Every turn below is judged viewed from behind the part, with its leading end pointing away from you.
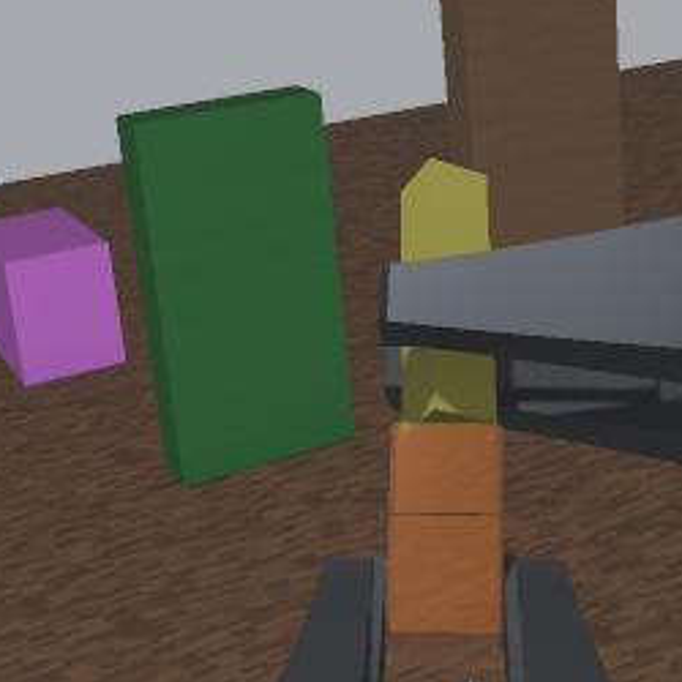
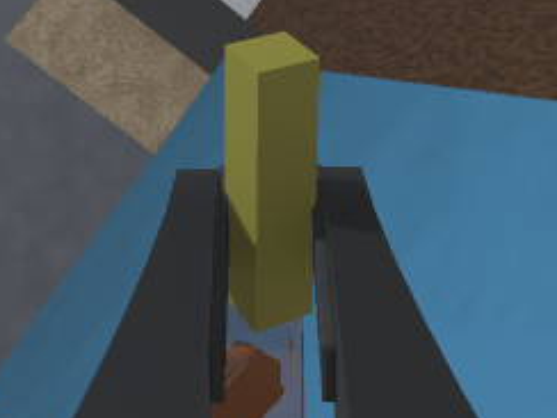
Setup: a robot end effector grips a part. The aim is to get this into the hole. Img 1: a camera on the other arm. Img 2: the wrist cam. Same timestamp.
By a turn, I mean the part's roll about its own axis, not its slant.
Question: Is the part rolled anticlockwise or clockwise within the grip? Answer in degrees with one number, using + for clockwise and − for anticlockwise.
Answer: -29
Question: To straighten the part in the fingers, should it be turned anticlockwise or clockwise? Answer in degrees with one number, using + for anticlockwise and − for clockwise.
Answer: -29
